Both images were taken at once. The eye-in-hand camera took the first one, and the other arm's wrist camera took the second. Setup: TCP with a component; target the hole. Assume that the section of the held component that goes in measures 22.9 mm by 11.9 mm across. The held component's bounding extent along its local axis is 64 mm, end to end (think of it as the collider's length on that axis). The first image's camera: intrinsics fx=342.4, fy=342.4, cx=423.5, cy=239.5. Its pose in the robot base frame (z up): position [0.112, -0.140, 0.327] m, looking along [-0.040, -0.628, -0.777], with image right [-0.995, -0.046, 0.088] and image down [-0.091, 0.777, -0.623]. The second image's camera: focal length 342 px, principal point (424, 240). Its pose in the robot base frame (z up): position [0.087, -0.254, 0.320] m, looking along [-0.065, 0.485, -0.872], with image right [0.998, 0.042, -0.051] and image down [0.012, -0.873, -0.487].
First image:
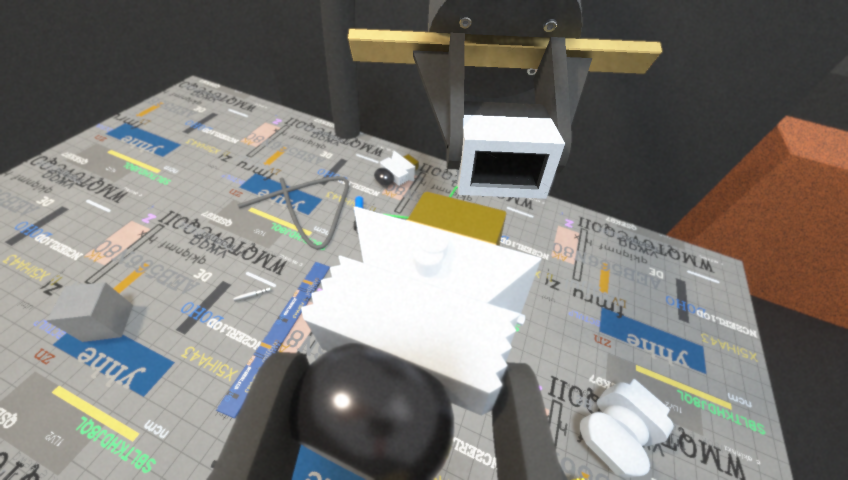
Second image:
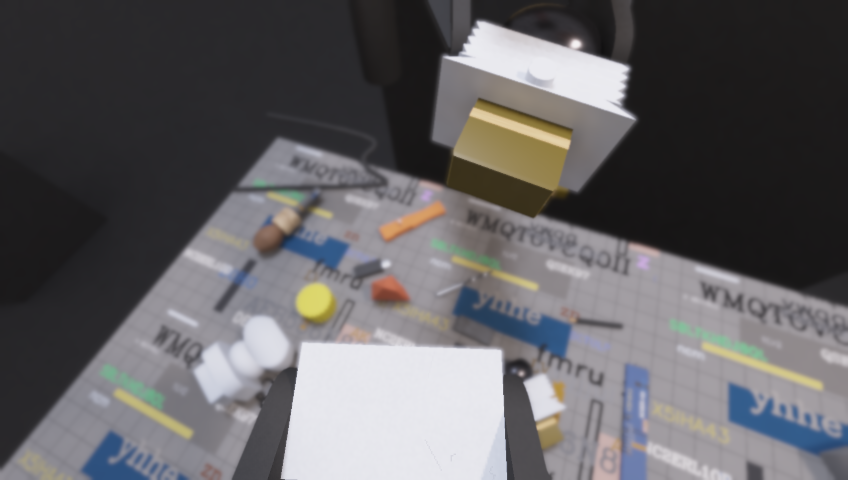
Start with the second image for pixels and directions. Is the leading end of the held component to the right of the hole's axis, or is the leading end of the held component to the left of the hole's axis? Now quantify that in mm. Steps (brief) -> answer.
Tip at (495, 188), hole at (404, 350)
Gap along the axis ≈ 34.7 mm
Pushed straight in, it lands at (503, 352)
Its miss has a component of 98.6 px to the right
Scale that way ≈ 5.15 px/mm
Offset = 98.6 / 5.15 = 19.1 mm
Answer: 19.1 mm right
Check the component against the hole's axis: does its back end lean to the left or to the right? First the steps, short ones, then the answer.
Tip at (495, 188)
50 mm back along its center line: (544, 58)
If it were straight, that would be at (488, 30)
The difference has a component of 60.3 px to the right
At about 3.61 px/mm, that's 60.3 / 3.61 = 16.7 mm
Its back end leans asin(16.7 / 50) = 20° that way, so its tip points to the left
Answer: right
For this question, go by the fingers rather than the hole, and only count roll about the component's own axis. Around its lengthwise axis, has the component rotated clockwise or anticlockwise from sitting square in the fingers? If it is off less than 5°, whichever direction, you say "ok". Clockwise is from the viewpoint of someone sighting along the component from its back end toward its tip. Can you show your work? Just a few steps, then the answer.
Across its tip, its midline runs from (450, 172) to (542, 206)
Square in the fingers, that would run from (449, 174) to (543, 204)
So it's rolled about 3° anticlockwise
Answer: ok
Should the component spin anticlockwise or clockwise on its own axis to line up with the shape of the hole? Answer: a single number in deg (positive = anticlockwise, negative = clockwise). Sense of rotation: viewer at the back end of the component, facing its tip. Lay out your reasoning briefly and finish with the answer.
Across its tip, its midline runs from (450, 172) to (542, 206)
Matched to the hole, that would run from (449, 173) to (543, 204)
So it's rolled about 2° anticlockwise
Answer: -2
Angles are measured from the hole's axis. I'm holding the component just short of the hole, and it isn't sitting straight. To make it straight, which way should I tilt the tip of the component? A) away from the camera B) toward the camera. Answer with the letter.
A
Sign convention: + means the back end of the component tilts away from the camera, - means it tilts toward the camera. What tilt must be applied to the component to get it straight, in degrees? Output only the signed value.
-8
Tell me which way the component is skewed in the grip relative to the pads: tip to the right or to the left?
left
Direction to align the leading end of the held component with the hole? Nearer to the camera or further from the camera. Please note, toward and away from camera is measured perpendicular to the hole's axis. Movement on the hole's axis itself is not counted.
further
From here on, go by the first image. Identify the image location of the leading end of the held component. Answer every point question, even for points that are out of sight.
(463, 215)
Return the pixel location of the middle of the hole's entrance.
(508, 170)
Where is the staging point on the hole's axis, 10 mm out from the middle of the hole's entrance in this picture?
(512, 186)
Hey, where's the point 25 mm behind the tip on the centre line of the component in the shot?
(430, 286)
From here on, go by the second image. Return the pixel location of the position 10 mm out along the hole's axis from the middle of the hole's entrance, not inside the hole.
(407, 301)
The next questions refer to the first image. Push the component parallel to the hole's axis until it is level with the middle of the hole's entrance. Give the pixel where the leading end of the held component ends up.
(458, 153)
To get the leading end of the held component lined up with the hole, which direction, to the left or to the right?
right
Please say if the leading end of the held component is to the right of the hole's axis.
no
